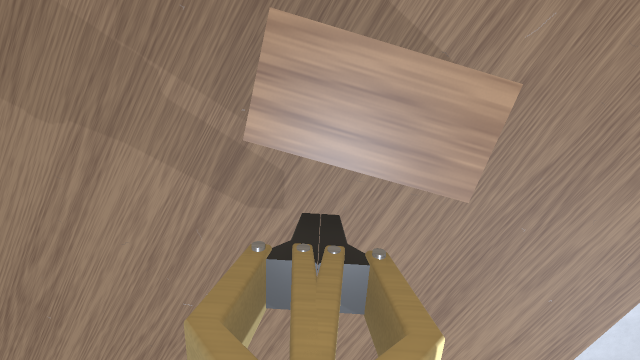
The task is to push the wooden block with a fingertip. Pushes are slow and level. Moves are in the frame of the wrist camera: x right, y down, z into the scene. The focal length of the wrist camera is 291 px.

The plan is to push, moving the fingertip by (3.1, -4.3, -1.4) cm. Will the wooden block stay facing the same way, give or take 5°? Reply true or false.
false

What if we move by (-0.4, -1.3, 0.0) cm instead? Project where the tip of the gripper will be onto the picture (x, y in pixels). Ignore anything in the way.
(310, 204)
